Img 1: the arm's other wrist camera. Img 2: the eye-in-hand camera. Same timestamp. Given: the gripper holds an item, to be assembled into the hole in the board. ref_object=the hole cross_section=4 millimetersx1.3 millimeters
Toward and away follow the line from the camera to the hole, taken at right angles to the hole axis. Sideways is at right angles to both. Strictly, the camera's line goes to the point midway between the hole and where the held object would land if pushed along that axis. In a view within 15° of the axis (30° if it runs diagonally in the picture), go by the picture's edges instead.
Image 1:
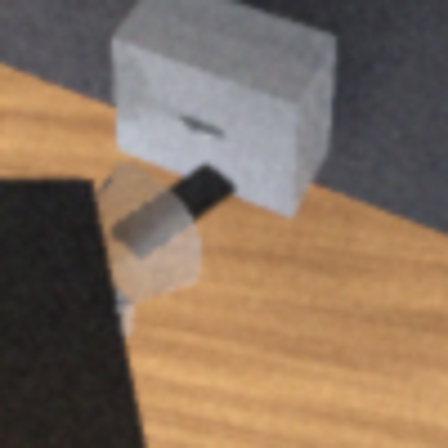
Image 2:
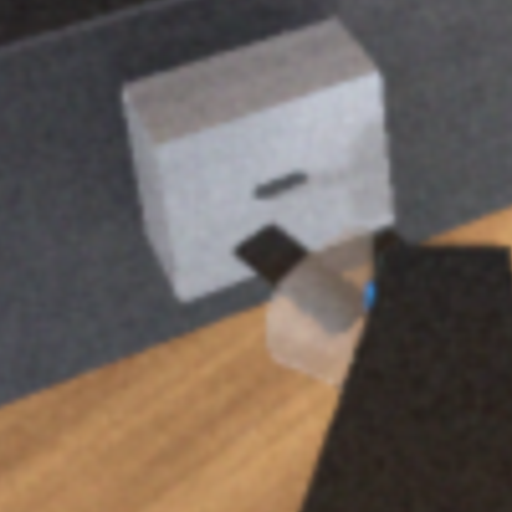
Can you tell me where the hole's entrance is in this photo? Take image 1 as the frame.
(202, 128)
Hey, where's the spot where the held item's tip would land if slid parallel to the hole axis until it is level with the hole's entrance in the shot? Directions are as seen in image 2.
(234, 206)
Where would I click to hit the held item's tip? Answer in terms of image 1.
(220, 177)
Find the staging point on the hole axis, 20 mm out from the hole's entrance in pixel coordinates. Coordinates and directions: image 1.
(81, 322)
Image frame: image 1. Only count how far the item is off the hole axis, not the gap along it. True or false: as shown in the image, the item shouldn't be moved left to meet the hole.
False
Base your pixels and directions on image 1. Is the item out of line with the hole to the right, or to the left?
right
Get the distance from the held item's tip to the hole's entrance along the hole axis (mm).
4.0 mm
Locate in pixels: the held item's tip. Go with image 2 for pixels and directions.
(253, 238)
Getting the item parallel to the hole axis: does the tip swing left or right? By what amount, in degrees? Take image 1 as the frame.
Left, 20°
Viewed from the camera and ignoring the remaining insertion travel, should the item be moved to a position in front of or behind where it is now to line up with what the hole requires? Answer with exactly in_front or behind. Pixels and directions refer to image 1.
behind
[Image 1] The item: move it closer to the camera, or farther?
Farther
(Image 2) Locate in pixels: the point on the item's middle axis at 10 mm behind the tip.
(354, 317)
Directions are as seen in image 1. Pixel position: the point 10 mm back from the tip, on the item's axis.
(127, 242)
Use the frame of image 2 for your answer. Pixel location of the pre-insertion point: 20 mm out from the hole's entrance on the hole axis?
(397, 365)
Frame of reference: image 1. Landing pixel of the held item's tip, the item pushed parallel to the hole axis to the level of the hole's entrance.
(241, 141)
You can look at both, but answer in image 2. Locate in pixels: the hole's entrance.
(281, 186)
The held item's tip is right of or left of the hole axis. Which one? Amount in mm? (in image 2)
Left, 3.4 mm
